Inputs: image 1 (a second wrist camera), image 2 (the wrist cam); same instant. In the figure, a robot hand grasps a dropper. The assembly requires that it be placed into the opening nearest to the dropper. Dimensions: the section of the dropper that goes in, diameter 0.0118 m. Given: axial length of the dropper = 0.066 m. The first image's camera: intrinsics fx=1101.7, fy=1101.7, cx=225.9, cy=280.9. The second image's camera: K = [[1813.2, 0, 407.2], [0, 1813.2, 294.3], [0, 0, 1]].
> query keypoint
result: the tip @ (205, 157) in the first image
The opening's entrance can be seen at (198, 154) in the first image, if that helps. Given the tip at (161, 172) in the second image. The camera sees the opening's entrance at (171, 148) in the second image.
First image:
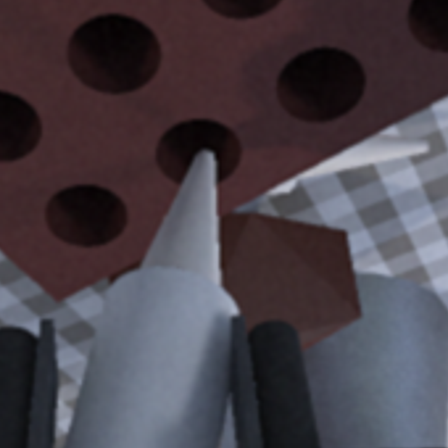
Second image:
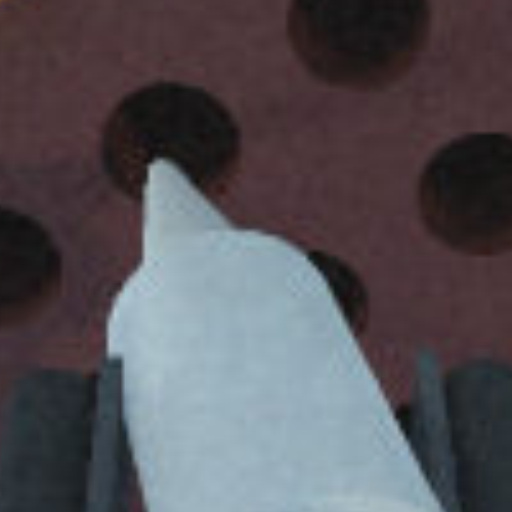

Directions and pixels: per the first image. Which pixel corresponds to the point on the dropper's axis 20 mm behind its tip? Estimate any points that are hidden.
(184, 256)

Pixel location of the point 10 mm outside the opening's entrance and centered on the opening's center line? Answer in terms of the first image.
(202, 199)

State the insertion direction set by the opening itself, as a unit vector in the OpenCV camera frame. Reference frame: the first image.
[-0.07, -0.70, 0.71]

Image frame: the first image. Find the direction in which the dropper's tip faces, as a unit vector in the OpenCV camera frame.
[0.12, -0.71, 0.70]

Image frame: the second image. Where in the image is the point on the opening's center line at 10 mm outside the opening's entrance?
(166, 197)

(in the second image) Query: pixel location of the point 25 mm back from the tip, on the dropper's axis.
(210, 301)

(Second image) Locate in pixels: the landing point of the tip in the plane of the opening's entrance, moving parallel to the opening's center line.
(162, 161)

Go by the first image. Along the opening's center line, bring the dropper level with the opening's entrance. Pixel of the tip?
(204, 147)

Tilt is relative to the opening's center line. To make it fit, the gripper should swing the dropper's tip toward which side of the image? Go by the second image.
Right

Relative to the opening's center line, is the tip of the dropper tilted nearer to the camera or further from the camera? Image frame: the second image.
Further

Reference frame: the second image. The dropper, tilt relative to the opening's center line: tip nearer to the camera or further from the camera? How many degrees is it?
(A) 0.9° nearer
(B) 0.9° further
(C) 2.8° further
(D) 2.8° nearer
C

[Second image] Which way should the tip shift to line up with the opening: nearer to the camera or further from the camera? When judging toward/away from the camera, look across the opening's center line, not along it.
Nearer

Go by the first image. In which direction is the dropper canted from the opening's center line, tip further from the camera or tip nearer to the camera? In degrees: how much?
0.4° nearer

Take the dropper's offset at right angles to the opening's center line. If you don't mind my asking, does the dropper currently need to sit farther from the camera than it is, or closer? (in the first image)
farther
